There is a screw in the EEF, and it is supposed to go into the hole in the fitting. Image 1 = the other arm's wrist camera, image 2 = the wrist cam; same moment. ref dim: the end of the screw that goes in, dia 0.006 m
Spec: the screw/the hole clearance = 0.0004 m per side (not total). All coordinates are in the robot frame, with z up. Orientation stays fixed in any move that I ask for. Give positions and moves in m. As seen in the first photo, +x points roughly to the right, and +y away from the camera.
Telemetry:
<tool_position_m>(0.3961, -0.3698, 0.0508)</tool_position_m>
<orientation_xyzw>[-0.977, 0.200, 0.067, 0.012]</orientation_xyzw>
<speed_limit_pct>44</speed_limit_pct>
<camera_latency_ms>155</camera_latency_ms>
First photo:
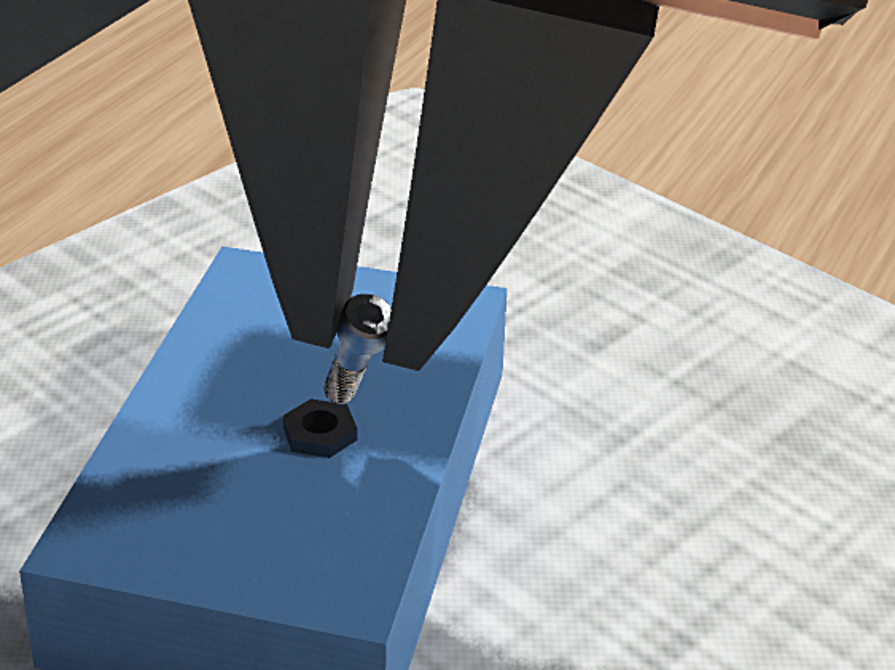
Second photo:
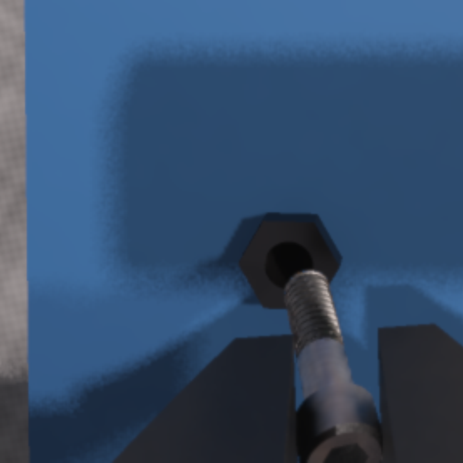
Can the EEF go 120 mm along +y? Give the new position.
(0.3961, -0.2498, 0.0508)

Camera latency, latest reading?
155 ms

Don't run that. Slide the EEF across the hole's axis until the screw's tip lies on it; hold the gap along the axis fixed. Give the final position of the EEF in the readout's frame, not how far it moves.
(0.3926, -0.3689, 0.0508)
